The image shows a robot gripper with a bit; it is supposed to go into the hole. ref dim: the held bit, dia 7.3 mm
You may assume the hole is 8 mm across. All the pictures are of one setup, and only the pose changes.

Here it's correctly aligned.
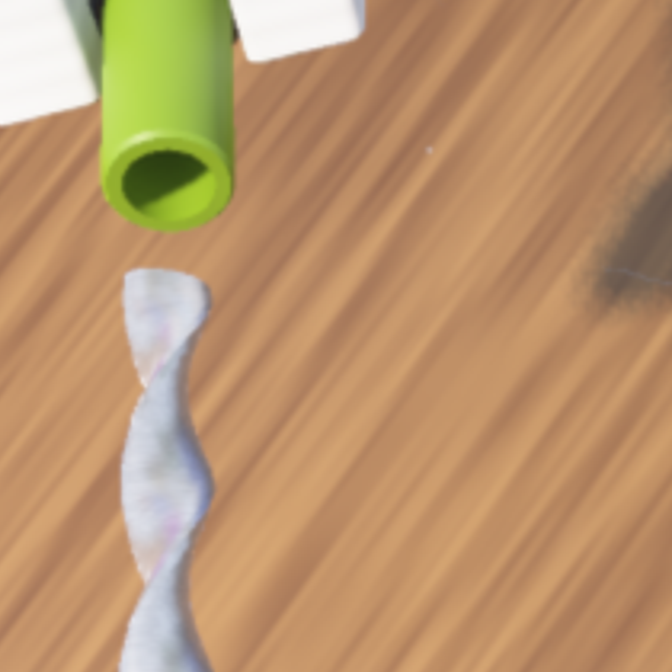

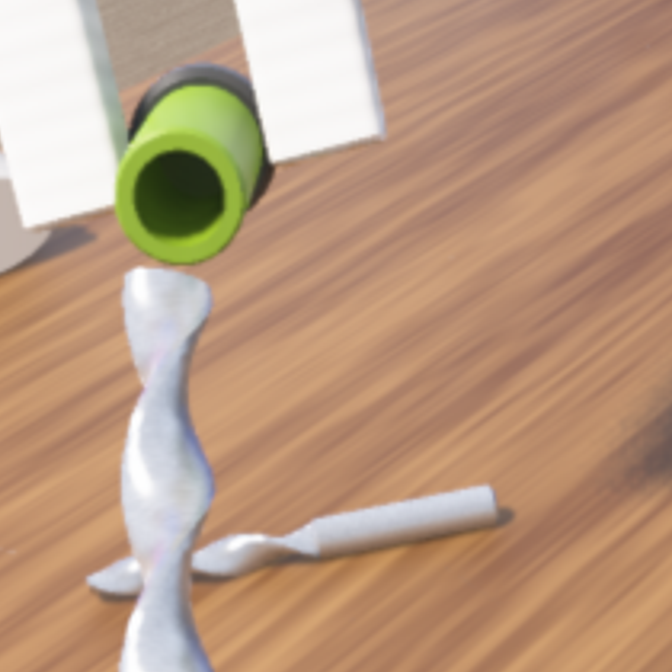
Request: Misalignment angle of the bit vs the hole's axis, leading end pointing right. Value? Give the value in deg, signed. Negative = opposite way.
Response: -5
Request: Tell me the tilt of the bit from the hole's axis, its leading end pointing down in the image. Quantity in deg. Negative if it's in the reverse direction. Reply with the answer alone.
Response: -33
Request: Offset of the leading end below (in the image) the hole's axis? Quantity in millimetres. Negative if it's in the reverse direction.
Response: 5
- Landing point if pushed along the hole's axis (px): [179, 256]

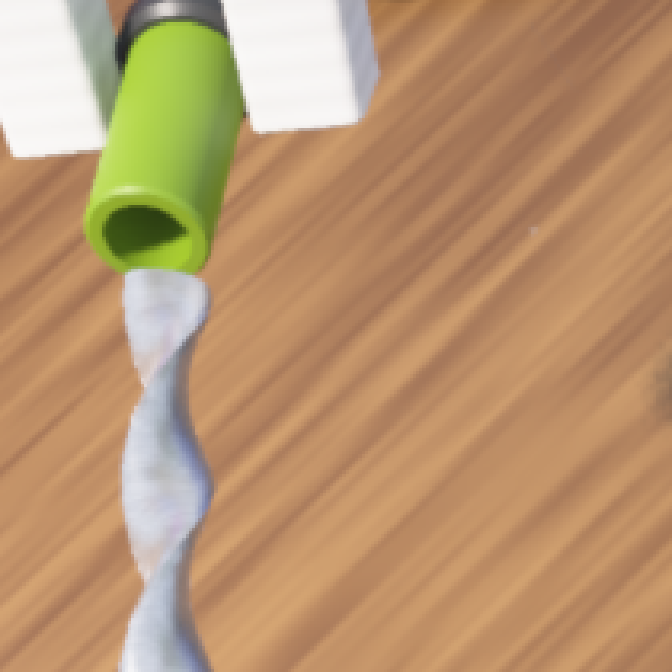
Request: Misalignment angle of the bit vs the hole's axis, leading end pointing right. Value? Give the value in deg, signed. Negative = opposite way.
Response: -11
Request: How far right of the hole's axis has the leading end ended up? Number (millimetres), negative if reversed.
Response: 3
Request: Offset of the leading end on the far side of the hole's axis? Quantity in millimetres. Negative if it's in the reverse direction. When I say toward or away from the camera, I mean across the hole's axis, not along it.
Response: -7
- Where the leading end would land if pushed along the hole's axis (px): [190, 194]

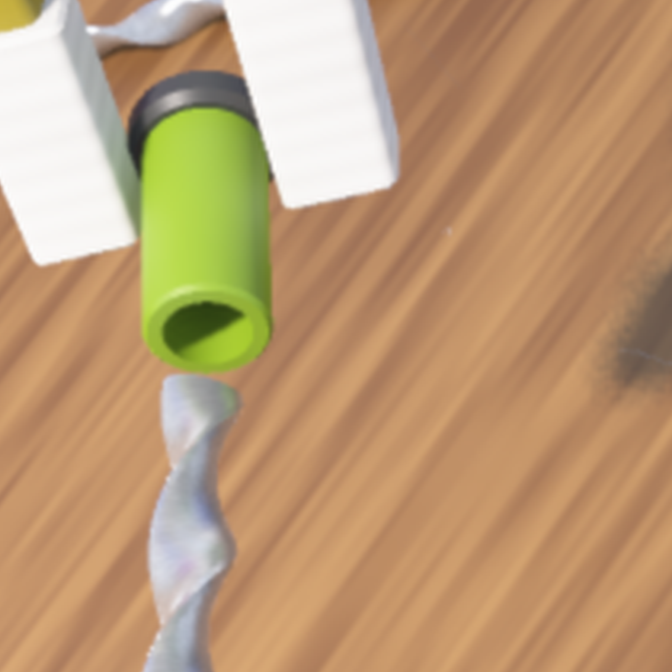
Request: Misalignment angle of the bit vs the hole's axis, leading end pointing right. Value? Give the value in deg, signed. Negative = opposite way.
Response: 3
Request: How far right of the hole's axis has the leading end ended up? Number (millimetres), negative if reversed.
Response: 0
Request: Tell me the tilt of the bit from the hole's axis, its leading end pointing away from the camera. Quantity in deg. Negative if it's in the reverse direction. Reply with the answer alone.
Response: 12
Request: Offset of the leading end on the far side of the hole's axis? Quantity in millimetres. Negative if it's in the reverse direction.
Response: 4
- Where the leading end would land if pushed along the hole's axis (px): [203, 366]

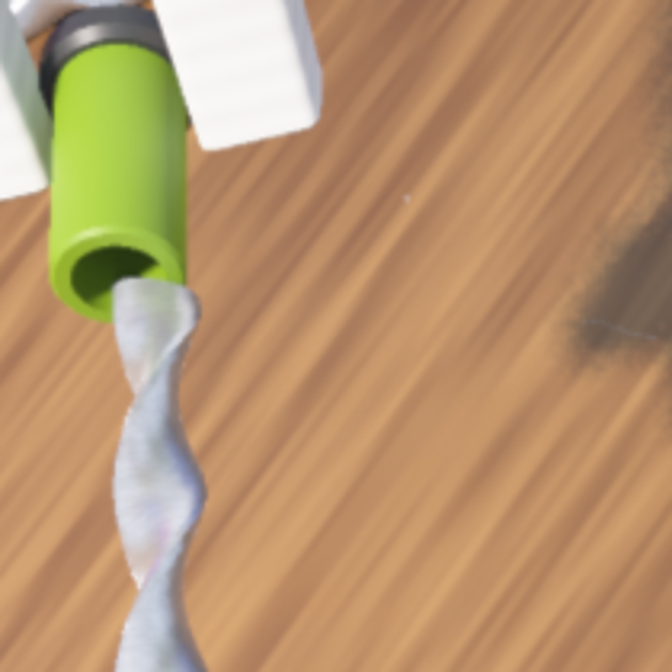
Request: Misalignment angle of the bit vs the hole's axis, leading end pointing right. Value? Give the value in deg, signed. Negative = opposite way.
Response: -1
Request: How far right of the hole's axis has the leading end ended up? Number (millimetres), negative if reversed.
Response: 3
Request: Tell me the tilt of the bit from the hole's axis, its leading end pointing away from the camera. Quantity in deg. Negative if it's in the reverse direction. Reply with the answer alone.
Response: 1
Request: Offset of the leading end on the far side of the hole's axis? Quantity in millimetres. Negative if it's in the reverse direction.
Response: 1
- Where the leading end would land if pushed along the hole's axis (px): [157, 287]

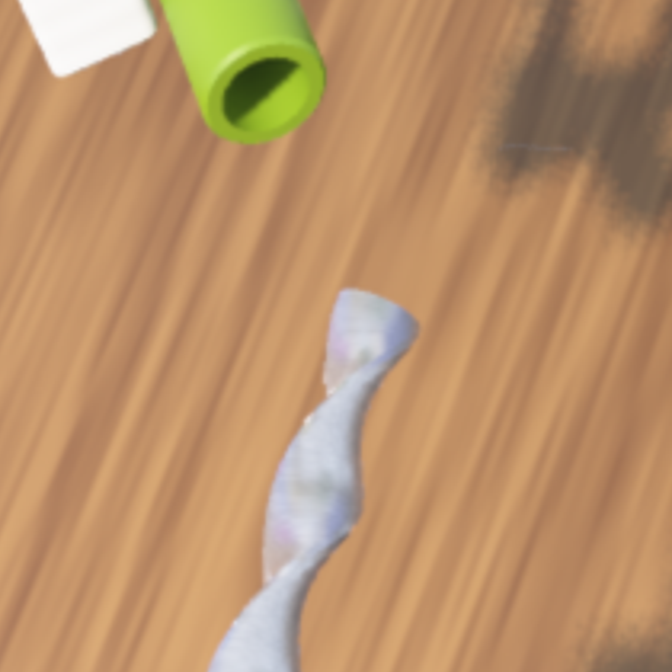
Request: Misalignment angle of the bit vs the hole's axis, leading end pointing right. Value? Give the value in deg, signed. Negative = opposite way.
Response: 30
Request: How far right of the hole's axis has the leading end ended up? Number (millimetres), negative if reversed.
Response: 2
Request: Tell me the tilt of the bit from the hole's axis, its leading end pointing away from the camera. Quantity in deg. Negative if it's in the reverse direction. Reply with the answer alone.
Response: 12
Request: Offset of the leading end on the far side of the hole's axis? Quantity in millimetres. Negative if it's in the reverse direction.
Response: 1
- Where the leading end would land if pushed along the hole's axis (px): [292, 91]

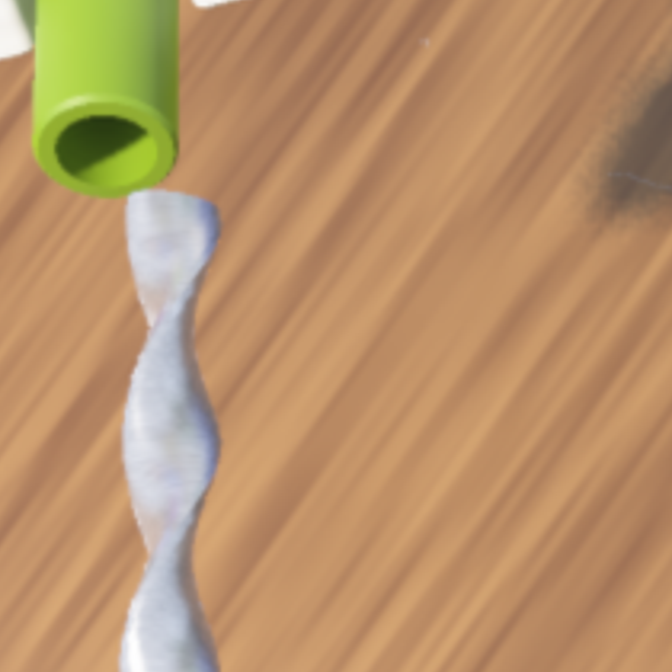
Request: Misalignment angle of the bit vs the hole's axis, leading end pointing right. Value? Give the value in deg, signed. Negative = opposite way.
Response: 0
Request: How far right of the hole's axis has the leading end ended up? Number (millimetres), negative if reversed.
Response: 5
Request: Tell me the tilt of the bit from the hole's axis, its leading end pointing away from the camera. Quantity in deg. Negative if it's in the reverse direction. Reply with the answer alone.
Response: -5
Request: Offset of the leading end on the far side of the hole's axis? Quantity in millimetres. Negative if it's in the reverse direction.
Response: 0
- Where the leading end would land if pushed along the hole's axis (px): [174, 149]

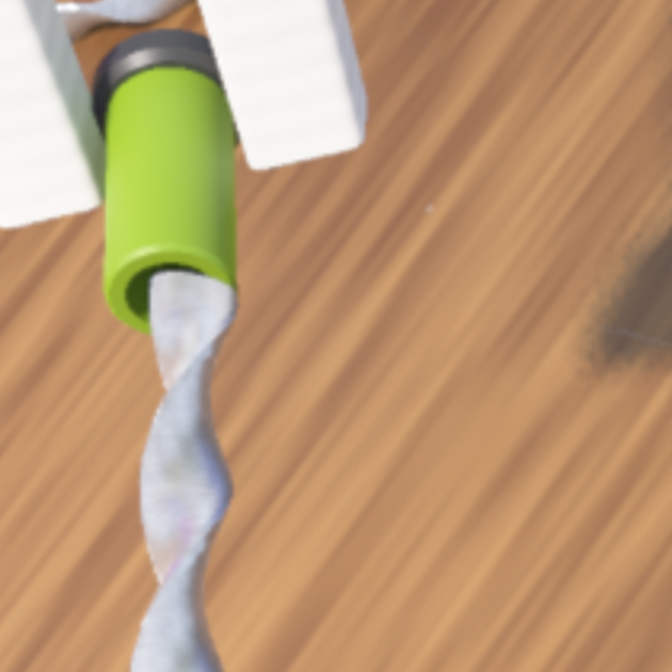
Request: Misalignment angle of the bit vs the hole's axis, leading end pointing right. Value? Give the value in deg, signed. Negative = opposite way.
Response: 2
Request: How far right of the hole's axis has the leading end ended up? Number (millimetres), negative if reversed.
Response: 2
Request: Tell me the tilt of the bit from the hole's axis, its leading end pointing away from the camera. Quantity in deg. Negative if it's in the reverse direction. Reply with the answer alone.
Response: 0
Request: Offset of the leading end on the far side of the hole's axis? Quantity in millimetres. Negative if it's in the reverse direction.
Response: -4
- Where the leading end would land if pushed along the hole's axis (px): [195, 259]
